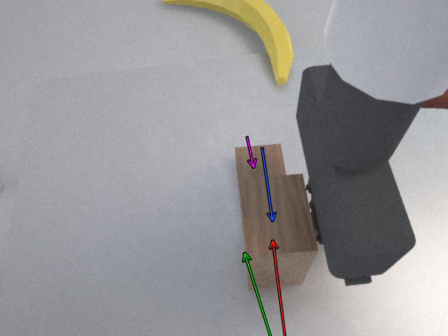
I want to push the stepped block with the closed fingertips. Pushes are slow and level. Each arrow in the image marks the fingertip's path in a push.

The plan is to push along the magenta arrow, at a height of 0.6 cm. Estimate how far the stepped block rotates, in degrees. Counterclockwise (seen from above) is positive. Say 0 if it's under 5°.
0
